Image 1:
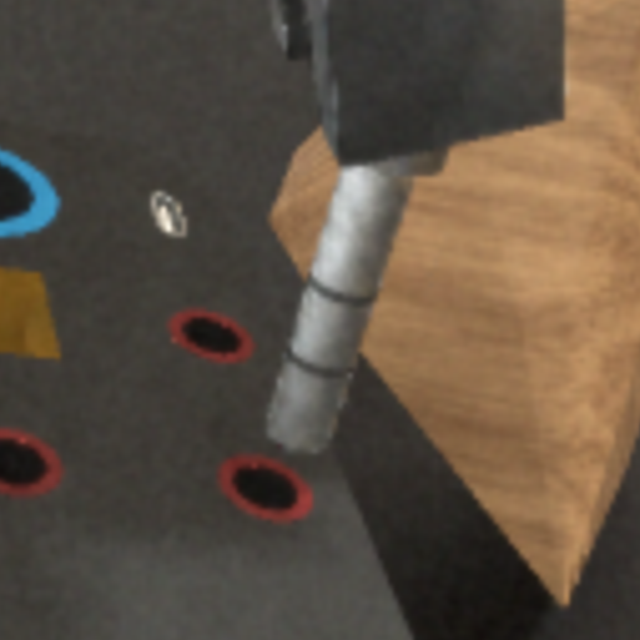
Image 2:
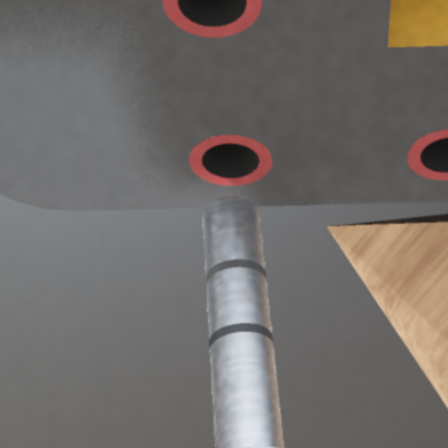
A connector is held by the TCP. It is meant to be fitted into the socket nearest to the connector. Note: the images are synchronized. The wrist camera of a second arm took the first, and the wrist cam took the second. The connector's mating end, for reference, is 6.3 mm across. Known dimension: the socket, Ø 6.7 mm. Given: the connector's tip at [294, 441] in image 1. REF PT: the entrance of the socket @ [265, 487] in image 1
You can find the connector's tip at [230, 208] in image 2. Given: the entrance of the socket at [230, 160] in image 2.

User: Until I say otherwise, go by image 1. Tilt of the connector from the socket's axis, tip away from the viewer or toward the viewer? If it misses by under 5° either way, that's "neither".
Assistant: neither

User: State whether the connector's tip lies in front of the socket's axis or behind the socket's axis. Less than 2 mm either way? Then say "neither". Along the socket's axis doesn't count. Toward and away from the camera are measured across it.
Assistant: neither

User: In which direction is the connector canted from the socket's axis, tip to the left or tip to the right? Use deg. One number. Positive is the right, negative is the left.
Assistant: +5

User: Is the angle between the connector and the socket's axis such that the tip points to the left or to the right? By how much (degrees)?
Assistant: 5° right
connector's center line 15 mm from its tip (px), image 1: [337, 303]
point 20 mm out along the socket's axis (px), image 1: [334, 319]
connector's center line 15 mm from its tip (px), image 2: [239, 326]
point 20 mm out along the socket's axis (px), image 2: [225, 317]
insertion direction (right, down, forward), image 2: [0.00, -0.74, 0.67]
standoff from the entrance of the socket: 6 mm
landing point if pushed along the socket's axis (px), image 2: [231, 166]
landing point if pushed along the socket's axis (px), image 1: [275, 488]

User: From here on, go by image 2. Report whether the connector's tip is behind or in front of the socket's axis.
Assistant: behind

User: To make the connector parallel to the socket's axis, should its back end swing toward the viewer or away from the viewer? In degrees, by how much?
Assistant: 3° away
